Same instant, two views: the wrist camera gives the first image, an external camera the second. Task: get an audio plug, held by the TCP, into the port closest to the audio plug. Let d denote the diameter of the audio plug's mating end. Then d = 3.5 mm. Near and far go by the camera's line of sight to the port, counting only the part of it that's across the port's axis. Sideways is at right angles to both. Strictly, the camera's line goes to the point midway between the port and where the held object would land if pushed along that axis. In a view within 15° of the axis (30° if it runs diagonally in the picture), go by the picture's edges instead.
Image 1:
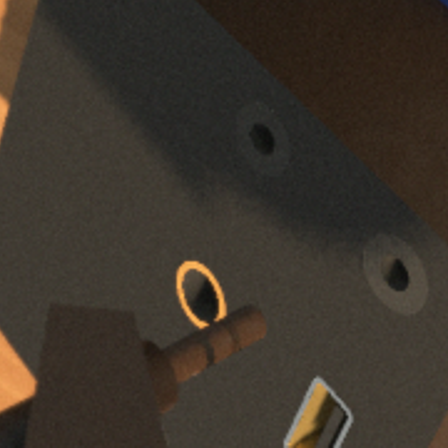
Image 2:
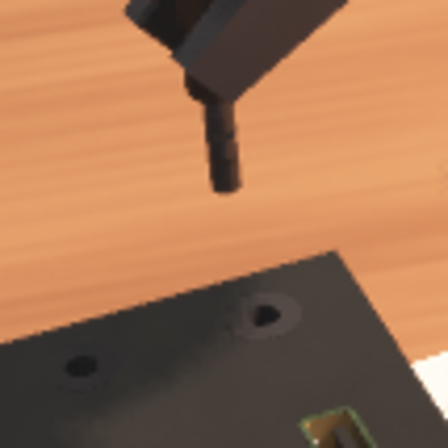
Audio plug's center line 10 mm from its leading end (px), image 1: (185,358)
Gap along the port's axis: 19 mm
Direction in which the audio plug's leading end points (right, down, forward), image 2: [0.07, 0.80, 0.59]
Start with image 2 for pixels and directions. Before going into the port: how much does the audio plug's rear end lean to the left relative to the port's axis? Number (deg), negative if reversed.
0
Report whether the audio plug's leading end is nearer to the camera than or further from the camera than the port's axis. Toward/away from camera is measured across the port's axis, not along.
Nearer
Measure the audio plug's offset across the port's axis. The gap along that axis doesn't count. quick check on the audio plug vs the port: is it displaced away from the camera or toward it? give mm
toward the camera, 1 mm
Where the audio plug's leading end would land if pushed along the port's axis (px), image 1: (376,258)
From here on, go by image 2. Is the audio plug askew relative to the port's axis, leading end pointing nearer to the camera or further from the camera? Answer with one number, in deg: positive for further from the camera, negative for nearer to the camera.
1
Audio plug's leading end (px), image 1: (257,319)
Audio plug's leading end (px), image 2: (226,188)
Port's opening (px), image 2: (262,315)
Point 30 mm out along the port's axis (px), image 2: (238,97)
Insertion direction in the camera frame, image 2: [0.08, 0.81, 0.58]
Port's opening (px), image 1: (394,273)
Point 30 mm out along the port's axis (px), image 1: (193,380)
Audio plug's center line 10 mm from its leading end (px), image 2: (219,115)
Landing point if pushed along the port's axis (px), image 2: (242,323)
